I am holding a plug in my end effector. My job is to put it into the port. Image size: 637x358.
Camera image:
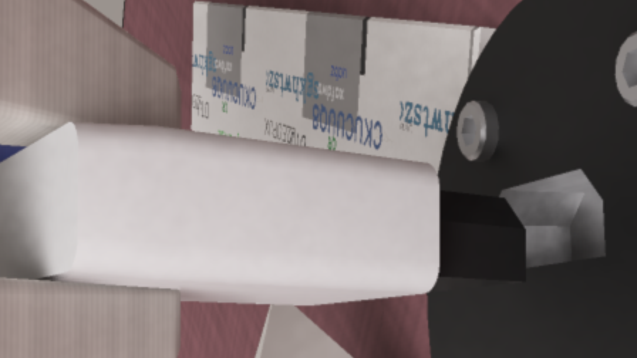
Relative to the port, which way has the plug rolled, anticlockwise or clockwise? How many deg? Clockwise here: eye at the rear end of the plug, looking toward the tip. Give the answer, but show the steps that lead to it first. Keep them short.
Across its tip, its midline runs from (462, 207) to (462, 288)
Matched to the port, that would run from (462, 207) to (462, 288)
So it's rolled about 0°
=> 0°

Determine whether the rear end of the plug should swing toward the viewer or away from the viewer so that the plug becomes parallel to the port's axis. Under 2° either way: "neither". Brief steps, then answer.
If it were straight, the plug would be seen about 63° from end-on
It's seen about 57° from end-on
Its rear end leans 63 - 57 = 6° toward the viewer, so its tip points away from the viewer
=> Away

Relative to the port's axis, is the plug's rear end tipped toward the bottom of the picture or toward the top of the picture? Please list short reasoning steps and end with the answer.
Tip at (462, 248)
30 mm back along its center line: (179, 225)
If it were straight, that would be at (169, 248)
The difference has a component of 23.8 px toward the top of the picture
At about 11.04 px/mm, that's 23.8 / 11.04 = 2.2 mm
Its rear end leans asin(2.2 / 30) = 4° that way, so its tip points toward the bottom of the picture
=> Up

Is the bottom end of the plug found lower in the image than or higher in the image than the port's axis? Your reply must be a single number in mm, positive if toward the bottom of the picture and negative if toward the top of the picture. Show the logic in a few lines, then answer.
Tip at (462, 248), port at (541, 222)
Gap along the axis ≈ 7.9 mm
Pushed straight in, it lands at (526, 247)
Its miss has a component of 25.2 px toward the bottom of the picture
Scale that way ≈ 9.11 px/mm
Offset = 25.2 / 9.11 = 2.8 mm
=> 2.8

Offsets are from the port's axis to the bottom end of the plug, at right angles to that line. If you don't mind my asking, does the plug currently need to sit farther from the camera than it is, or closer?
closer

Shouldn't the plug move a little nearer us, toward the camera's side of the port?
Yes
